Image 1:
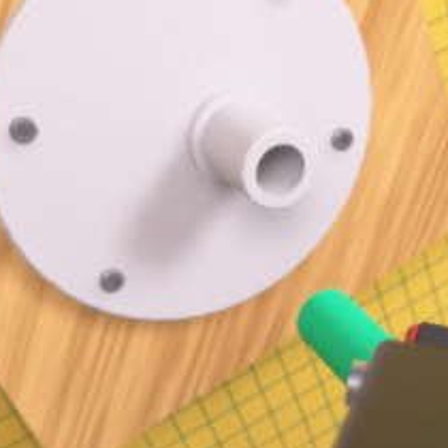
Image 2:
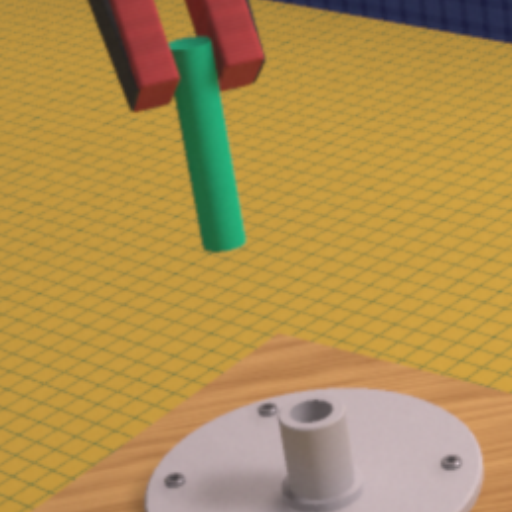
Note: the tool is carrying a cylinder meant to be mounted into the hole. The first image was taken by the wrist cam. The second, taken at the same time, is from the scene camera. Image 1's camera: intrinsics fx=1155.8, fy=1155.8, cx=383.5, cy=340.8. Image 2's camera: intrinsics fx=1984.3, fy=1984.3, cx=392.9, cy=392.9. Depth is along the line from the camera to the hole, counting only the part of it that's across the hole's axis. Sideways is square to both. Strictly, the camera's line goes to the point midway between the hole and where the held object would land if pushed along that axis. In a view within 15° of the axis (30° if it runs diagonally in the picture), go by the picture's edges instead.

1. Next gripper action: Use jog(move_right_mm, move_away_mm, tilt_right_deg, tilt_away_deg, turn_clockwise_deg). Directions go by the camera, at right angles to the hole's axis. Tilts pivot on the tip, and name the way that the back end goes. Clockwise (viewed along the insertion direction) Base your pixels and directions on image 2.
jog(13.8, -8.7, 0, -5, 0)
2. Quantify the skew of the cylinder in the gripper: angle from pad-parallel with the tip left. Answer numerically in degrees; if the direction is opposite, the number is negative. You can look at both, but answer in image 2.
0.0
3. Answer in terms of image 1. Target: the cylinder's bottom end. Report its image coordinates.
[325, 318]
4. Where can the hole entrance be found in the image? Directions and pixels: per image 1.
[280, 170]
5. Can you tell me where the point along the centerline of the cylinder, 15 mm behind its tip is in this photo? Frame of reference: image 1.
[363, 356]
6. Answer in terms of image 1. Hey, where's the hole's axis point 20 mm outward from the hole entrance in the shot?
[329, 204]
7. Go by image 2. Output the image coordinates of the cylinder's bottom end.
[224, 244]
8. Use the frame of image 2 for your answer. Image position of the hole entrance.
[311, 411]
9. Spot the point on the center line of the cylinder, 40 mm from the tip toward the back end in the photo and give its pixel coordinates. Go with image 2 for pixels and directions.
[194, 80]
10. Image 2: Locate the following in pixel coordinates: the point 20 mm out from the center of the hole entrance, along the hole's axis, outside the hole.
[299, 339]
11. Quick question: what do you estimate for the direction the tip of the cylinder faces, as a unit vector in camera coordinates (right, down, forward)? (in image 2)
[0.13, 0.90, 0.42]
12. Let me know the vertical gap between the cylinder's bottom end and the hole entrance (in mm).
43.8 mm
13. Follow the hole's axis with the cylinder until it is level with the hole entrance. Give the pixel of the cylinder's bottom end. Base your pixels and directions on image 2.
[252, 403]
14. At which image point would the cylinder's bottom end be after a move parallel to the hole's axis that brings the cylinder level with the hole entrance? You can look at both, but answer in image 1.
[219, 225]
